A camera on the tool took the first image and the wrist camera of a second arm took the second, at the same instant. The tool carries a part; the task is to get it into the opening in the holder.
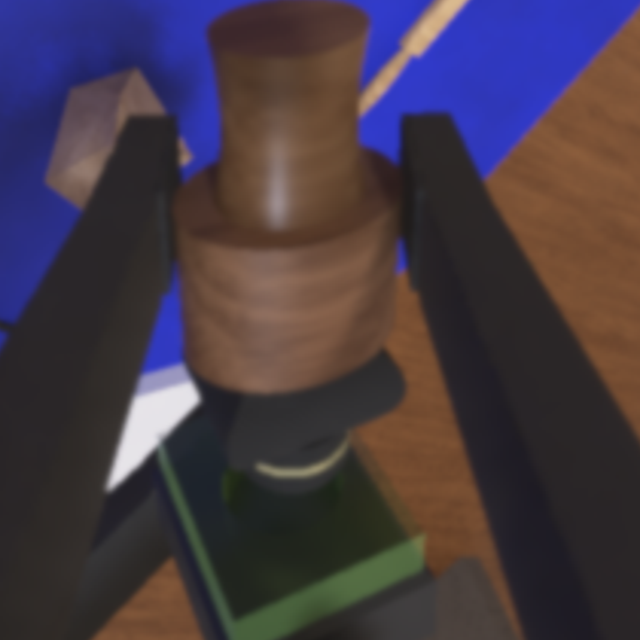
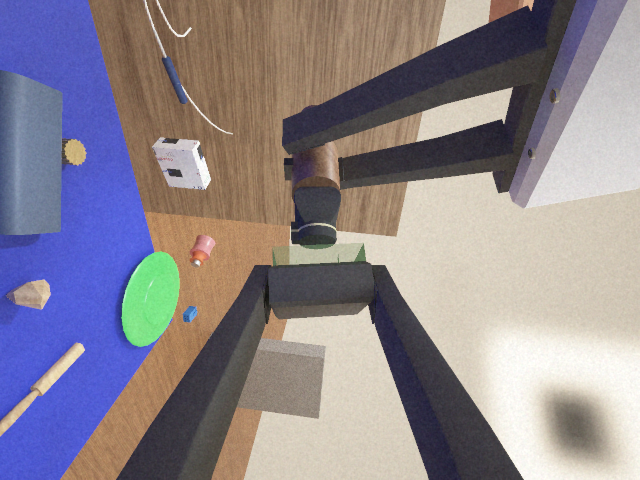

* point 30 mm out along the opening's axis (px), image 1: (272, 336)

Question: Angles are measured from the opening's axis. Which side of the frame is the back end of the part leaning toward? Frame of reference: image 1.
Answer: Right

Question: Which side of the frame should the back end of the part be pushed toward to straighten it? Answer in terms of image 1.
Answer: Left

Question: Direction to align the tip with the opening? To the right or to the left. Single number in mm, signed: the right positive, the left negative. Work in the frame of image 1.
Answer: -1.9

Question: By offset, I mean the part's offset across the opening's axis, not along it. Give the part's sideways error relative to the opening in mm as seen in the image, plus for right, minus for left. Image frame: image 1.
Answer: +1.9 mm
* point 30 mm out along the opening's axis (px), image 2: (312, 198)
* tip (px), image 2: (317, 242)
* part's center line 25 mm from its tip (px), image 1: (291, 324)

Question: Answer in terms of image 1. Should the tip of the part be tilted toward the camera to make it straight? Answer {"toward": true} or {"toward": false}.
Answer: {"toward": true}
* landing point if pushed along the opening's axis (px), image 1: (294, 480)
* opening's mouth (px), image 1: (282, 480)

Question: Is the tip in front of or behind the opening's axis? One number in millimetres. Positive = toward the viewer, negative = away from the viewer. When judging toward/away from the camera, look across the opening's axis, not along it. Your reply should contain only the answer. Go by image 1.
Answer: +0.2
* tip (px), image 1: (291, 445)
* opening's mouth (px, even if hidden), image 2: (316, 257)
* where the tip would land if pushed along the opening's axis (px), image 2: (318, 258)
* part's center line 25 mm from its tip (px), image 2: (315, 195)

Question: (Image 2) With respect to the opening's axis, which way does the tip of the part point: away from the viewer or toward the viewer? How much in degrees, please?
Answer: 2° toward
